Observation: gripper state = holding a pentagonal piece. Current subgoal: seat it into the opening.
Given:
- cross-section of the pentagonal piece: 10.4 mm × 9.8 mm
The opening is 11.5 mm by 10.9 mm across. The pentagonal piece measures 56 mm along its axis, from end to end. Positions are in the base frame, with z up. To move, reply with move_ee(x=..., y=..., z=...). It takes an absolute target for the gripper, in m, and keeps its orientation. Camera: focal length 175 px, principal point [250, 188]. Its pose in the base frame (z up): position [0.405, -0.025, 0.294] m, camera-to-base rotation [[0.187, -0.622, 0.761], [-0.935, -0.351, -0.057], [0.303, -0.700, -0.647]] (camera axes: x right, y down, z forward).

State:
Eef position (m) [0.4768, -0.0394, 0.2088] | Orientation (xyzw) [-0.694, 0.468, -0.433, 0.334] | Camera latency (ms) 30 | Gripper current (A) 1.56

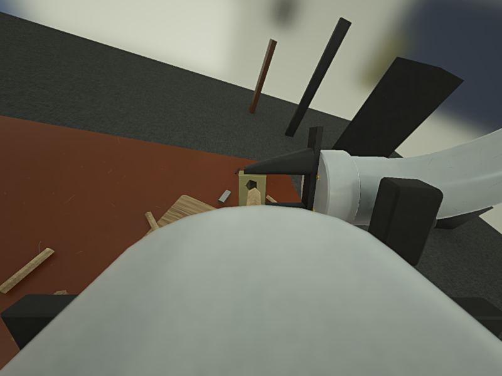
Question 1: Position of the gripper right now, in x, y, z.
[0.4768, -0.0394, 0.2088]
